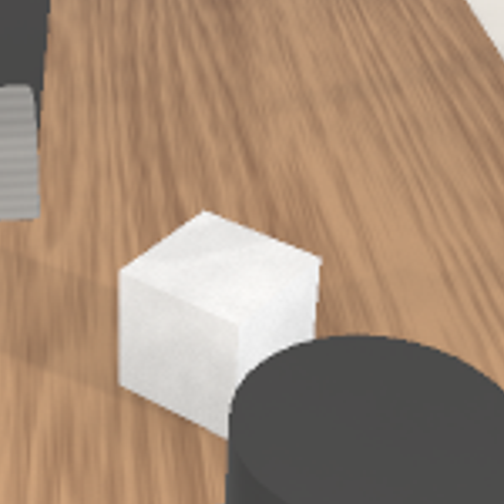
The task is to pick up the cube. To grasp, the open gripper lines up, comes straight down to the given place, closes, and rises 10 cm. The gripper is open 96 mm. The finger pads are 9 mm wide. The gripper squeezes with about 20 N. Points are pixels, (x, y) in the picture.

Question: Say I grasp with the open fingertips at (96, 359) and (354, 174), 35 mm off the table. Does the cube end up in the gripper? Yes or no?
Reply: No
